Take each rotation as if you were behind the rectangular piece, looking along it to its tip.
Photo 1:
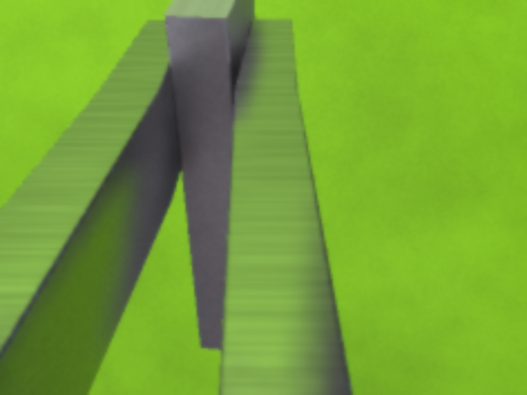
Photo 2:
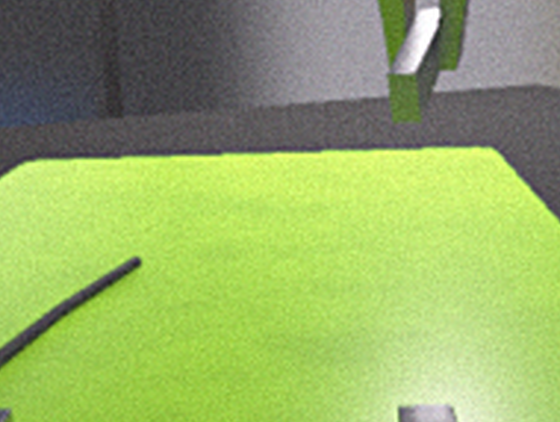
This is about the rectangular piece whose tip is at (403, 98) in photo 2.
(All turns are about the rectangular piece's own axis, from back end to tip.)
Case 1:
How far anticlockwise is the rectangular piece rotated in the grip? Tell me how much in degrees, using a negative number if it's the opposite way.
-6
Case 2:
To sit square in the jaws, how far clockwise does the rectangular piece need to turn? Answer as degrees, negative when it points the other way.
-6
